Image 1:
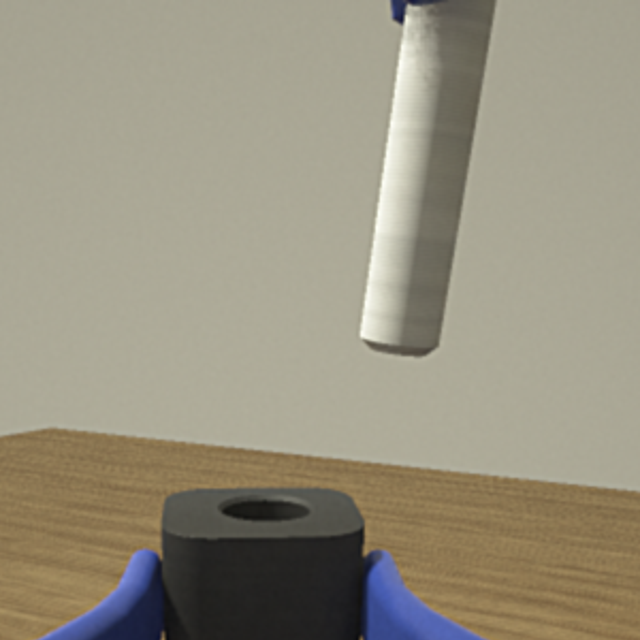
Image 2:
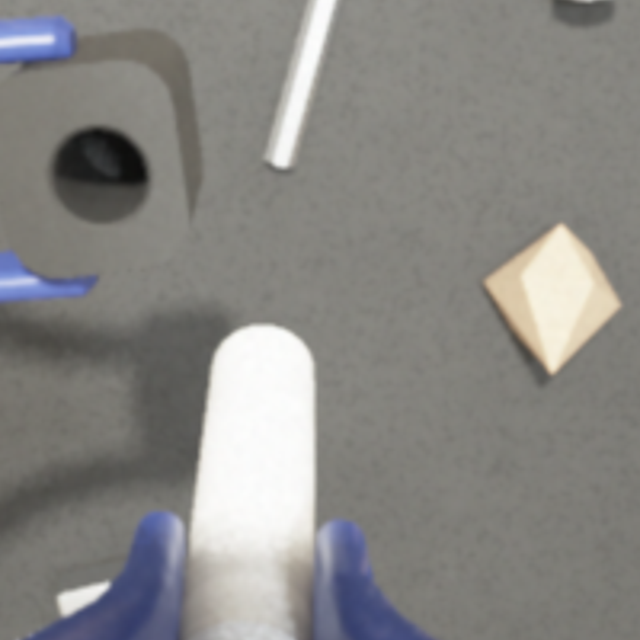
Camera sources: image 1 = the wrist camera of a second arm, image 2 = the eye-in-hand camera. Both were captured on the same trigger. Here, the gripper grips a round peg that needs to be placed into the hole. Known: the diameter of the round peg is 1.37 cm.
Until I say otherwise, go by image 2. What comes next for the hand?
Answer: Tilt the round peg's back end 6° nearer to the camera, pivoting on its tip. Move the round peg 29.3 mm to the left and 14.0 mm nearer to the camera. Then guide it straight in.
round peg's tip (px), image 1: [397, 351]
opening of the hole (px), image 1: [266, 507]
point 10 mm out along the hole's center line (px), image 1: [266, 445]
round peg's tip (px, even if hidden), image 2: [263, 367]
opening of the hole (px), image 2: [99, 178]
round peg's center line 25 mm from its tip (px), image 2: [257, 456]
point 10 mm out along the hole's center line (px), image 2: [90, 193]
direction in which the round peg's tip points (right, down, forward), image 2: [0.05, -0.50, 0.87]
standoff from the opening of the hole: 21.7 mm
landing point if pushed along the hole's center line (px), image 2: [266, 318]
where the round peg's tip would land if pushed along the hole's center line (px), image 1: [392, 472]
